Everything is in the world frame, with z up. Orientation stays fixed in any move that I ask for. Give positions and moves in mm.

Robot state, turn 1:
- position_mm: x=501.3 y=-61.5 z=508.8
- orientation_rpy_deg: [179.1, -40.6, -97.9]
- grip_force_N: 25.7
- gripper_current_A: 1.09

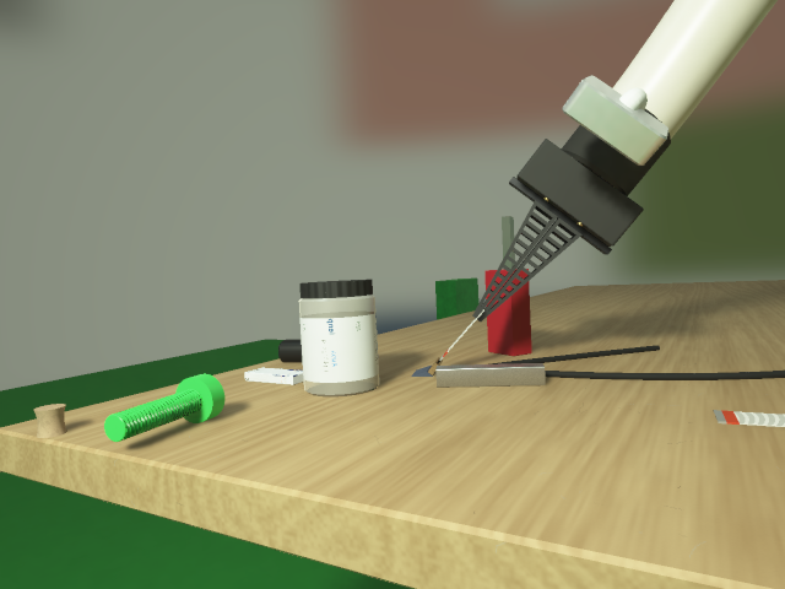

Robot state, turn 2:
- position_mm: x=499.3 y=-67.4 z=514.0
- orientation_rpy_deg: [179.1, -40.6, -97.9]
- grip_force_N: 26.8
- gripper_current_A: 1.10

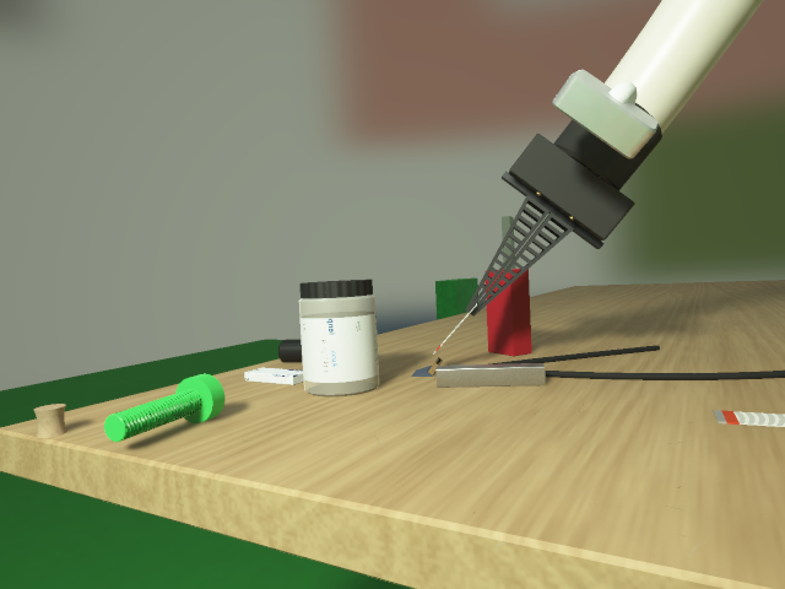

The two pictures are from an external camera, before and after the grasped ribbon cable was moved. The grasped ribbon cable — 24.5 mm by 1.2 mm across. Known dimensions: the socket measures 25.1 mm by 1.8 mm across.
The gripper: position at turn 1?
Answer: x=501.3 y=-61.5 z=508.8
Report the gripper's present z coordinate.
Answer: 514.0
